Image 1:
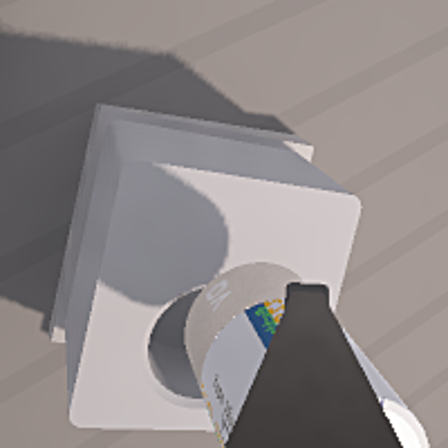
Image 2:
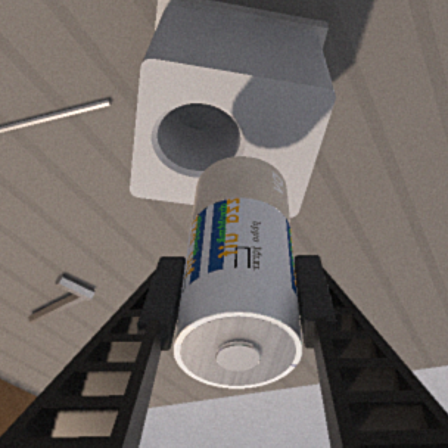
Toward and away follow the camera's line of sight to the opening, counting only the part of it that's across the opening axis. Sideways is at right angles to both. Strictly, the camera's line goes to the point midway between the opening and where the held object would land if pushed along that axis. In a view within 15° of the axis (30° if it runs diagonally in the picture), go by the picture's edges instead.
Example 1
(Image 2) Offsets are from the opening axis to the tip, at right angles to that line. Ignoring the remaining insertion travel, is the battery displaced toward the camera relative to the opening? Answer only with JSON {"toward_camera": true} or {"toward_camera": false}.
{"toward_camera": false}
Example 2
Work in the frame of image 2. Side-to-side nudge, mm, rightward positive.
-17.9 mm
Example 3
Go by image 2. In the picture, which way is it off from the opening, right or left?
right
